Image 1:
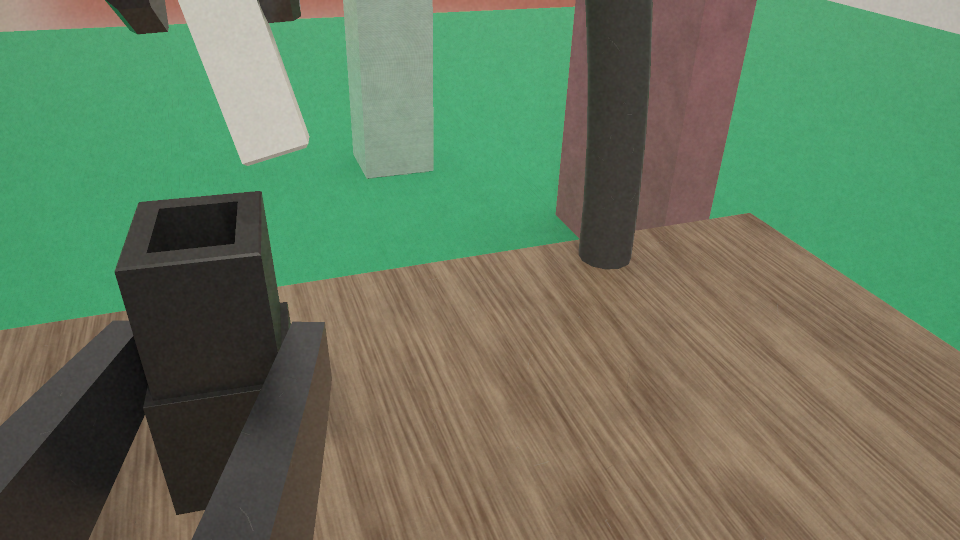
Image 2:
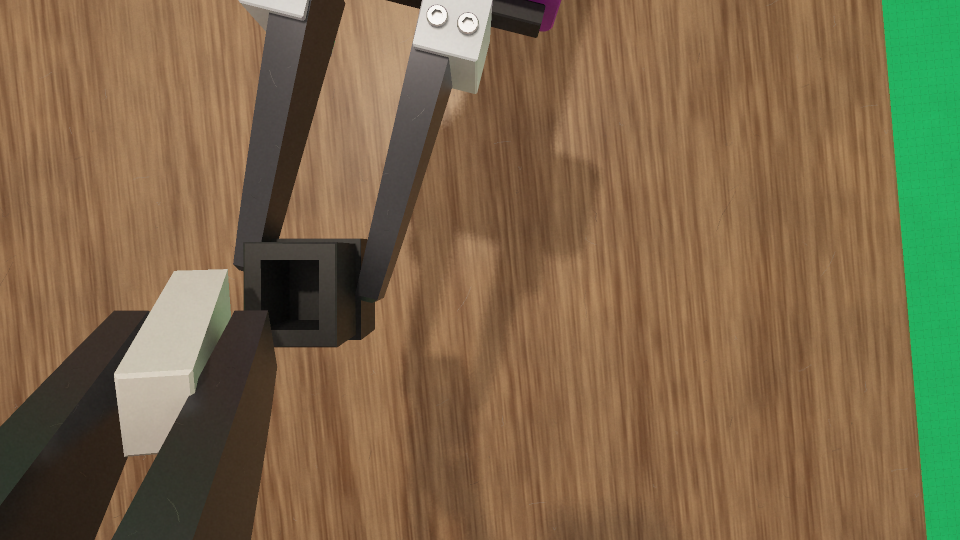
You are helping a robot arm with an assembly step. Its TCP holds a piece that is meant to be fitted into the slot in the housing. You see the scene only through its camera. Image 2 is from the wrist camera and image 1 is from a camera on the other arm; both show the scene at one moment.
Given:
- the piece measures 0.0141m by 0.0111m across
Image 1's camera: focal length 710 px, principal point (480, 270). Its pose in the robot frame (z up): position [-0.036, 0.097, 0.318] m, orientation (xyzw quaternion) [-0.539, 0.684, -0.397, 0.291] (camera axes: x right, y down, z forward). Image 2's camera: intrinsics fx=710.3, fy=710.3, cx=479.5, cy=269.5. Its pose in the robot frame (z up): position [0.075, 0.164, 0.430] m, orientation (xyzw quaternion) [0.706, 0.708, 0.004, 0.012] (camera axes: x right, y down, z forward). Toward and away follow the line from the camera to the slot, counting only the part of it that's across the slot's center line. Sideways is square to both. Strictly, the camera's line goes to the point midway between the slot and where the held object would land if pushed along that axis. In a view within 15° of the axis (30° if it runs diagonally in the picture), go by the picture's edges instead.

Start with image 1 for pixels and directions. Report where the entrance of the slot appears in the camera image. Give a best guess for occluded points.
(195, 225)

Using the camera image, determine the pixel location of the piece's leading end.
(279, 152)

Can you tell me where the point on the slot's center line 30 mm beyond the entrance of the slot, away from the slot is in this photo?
(157, 54)

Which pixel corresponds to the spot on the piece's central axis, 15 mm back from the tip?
(246, 66)

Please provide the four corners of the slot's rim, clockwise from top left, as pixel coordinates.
(159, 208), (237, 201), (234, 243), (146, 253)

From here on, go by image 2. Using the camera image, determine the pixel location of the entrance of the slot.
(289, 295)

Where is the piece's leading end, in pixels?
(204, 299)

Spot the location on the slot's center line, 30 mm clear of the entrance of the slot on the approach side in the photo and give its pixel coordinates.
(250, 303)

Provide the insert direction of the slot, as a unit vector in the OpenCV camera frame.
[-0.01, -0.02, 1.00]

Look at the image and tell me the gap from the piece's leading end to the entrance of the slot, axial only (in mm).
12.2 mm

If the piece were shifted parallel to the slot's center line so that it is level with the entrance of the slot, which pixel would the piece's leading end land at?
(223, 295)

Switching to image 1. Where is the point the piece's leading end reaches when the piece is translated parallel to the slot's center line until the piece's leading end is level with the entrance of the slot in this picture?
(288, 215)

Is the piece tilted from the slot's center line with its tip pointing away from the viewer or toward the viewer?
Toward

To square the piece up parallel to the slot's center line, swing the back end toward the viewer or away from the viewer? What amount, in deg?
Toward, 17.2°

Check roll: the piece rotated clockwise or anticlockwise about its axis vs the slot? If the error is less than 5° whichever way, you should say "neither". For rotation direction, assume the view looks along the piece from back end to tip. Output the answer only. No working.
neither

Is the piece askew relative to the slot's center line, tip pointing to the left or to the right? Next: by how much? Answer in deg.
Right, 11.2°

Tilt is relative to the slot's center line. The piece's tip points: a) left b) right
b

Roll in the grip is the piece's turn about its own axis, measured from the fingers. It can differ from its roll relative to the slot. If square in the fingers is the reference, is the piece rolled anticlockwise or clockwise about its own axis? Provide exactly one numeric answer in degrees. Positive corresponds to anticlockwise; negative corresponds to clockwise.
-1.0

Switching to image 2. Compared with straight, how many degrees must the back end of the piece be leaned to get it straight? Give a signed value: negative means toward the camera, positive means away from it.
+10.1°

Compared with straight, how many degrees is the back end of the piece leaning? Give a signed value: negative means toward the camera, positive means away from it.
-10.1°
